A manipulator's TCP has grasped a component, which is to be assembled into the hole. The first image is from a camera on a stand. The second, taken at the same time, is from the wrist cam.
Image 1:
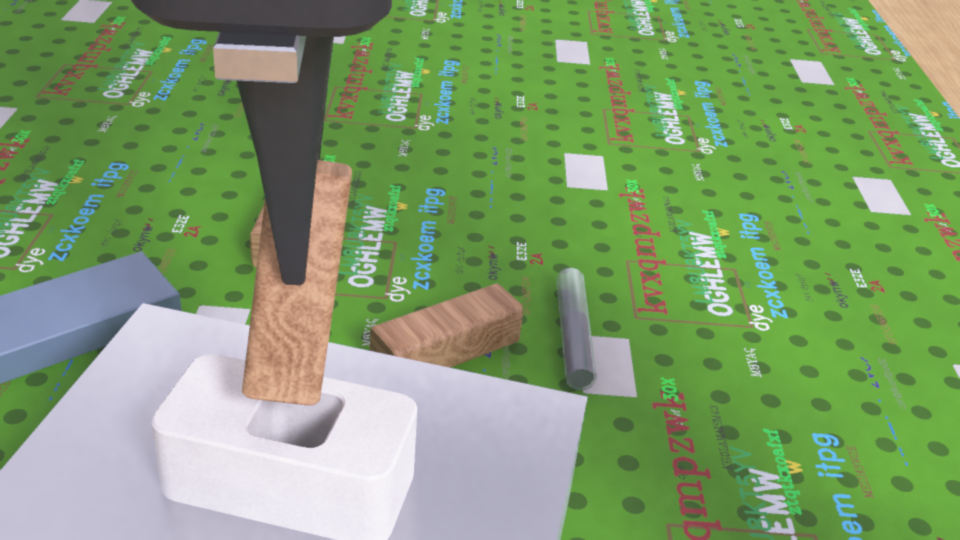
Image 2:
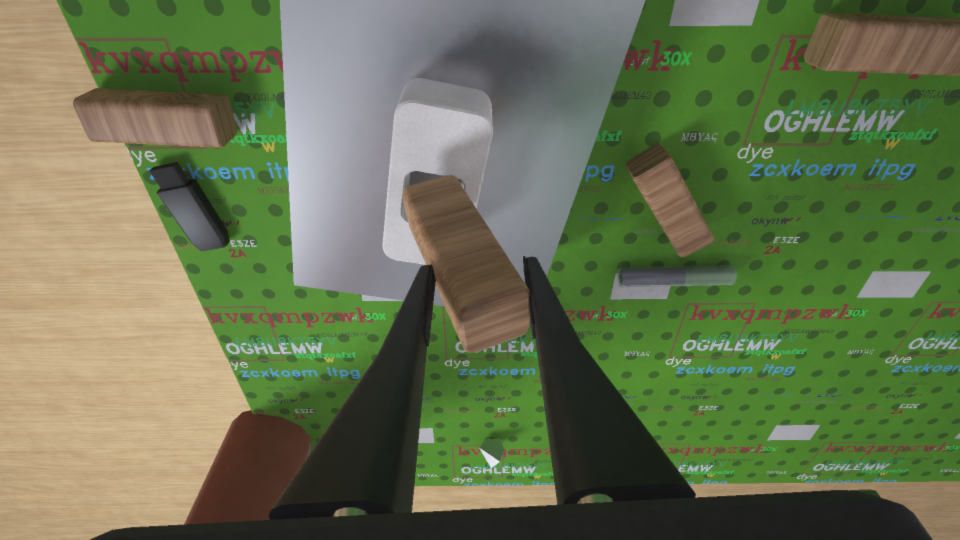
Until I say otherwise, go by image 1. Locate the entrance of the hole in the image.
(295, 413)
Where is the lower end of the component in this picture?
(282, 388)
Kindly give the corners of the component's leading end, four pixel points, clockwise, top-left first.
(251, 372), (319, 380), (316, 406), (243, 398)
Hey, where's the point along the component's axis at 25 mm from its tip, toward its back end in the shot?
(295, 294)
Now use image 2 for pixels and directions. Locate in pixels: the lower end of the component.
(432, 203)
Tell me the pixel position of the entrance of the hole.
(432, 200)
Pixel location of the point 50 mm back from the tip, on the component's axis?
(486, 303)
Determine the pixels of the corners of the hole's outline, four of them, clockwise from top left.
(406, 170), (465, 180), (455, 229), (401, 220)
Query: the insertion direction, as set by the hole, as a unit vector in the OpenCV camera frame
[-0.01, -0.61, 0.79]
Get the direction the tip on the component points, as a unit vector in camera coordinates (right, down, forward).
[-0.36, -0.63, 0.69]
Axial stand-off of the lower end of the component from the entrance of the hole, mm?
7 mm
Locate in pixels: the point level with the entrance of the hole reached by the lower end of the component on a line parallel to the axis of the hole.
(434, 192)
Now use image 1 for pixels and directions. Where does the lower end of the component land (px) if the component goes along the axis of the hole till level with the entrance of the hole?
(283, 410)
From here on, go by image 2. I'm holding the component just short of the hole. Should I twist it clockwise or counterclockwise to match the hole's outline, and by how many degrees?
Clockwise, 16 degrees.
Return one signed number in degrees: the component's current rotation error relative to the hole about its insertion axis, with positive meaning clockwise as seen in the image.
-16
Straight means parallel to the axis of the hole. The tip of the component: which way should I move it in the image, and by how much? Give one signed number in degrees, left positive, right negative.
-21°
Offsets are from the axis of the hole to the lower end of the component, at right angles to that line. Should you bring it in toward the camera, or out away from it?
Out away from it
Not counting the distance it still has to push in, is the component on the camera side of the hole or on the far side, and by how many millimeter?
On the camera side, 3 mm.
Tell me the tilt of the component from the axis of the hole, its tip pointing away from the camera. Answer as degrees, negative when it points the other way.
-1
